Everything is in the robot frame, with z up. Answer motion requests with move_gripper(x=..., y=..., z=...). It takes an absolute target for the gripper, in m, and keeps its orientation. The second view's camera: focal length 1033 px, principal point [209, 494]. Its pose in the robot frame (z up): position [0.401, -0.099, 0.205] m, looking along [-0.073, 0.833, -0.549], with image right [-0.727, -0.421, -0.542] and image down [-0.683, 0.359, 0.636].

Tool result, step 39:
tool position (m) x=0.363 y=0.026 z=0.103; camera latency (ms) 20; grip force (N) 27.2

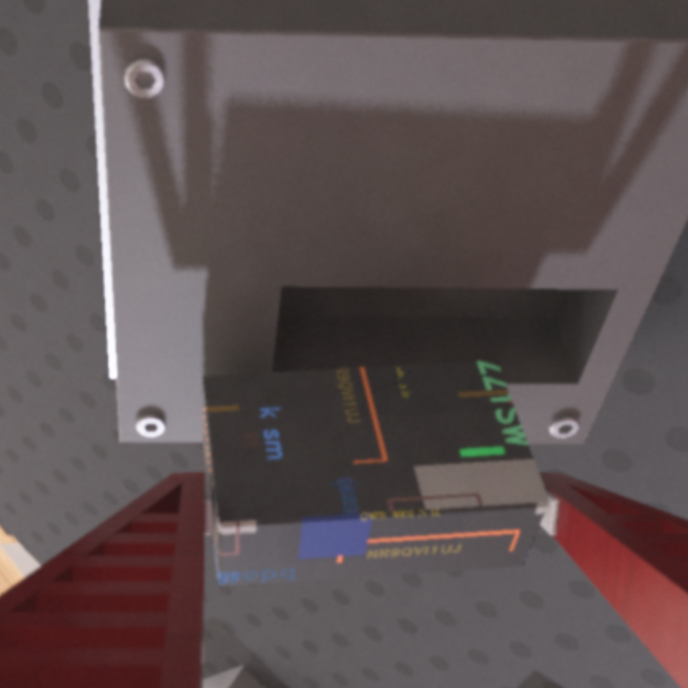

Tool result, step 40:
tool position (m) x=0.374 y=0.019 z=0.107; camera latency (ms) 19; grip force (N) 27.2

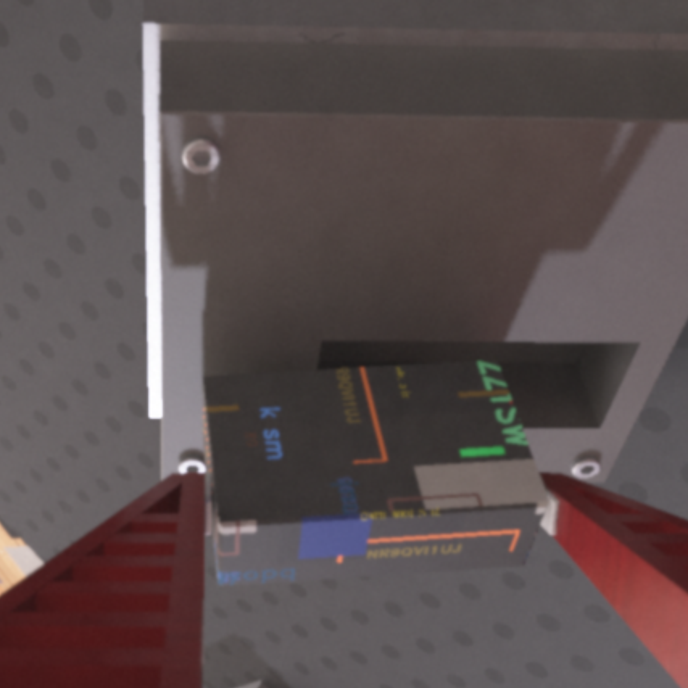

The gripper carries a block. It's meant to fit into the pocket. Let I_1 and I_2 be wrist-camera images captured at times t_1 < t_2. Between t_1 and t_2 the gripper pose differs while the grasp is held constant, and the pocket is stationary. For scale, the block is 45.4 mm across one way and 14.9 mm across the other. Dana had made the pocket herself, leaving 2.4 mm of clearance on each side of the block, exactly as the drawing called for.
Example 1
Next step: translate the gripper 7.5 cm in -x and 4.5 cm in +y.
move_gripper(x=0.299, y=0.064, z=0.107)
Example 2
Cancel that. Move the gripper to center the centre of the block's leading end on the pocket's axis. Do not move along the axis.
move_gripper(x=0.359, y=0.012, z=0.095)
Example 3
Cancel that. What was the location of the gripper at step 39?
x=0.363 y=0.026 z=0.103
